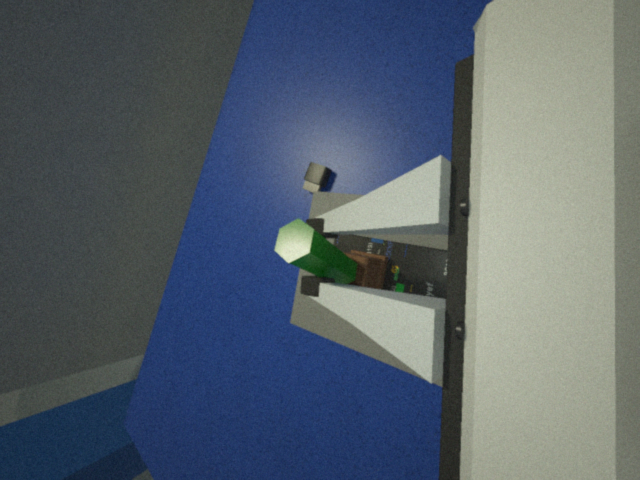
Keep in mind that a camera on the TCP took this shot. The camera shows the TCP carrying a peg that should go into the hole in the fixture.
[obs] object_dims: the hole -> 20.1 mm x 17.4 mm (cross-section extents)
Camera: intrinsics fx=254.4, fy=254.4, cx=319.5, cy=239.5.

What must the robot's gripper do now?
Swing the peg's back end 13.8° down in the image and 5.4° away from the camera, pivoting on its tip. Roll it 7.8° clockwise, as seen from its back end. Move the peg 3 mm down in the image and 1 mm toward the camera. Then guide it straight in.
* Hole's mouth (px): [348, 274]
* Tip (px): [342, 270]
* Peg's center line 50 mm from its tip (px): [302, 245]
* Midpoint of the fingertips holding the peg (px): [310, 256]
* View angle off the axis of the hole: 24.3°
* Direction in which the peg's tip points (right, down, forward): [0.43, 0.32, 0.84]
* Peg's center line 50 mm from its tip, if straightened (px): [293, 273]
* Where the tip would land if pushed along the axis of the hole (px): [347, 270]
